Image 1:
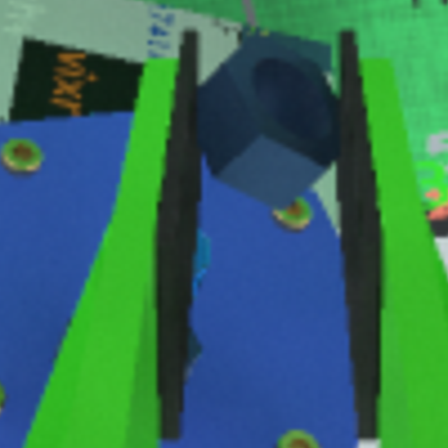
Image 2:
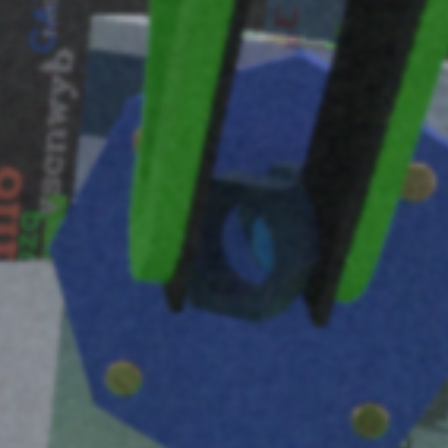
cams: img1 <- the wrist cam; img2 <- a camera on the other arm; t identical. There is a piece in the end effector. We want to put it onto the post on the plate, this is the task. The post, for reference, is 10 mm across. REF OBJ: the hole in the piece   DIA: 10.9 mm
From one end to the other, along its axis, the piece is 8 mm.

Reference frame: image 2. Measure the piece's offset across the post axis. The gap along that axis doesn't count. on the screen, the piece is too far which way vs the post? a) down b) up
b

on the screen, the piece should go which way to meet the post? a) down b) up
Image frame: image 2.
a

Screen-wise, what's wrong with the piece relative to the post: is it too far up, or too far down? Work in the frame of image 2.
It's too far up on the screen.

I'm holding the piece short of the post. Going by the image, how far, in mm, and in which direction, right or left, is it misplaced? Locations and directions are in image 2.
1.1 mm, left

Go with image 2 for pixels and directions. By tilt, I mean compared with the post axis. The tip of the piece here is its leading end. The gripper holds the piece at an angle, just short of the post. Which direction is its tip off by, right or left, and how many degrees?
Right, 20 degrees

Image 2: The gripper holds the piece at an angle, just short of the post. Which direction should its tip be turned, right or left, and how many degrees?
Left, 20 degrees
